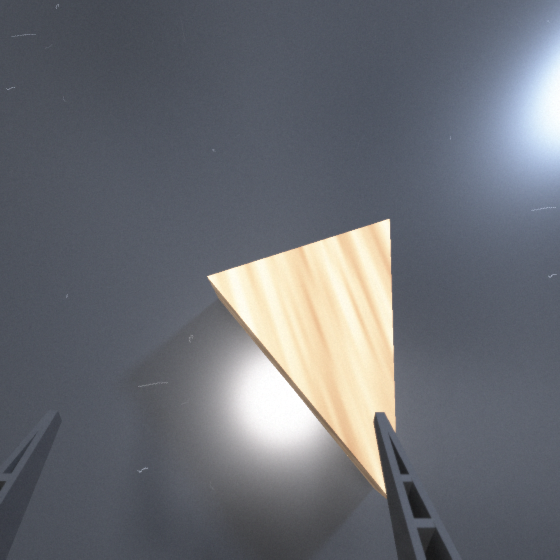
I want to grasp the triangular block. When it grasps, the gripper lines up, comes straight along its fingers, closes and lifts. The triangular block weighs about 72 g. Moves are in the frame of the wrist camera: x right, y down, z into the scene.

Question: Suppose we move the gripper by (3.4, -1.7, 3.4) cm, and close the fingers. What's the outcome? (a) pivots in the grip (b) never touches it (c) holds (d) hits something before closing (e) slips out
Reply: c

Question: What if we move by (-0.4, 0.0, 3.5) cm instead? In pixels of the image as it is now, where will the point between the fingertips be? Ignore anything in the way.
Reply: (219, 388)

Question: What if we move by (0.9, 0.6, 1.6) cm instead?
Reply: (251, 419)

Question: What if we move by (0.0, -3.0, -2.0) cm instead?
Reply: (206, 325)

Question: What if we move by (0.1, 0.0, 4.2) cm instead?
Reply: (236, 383)
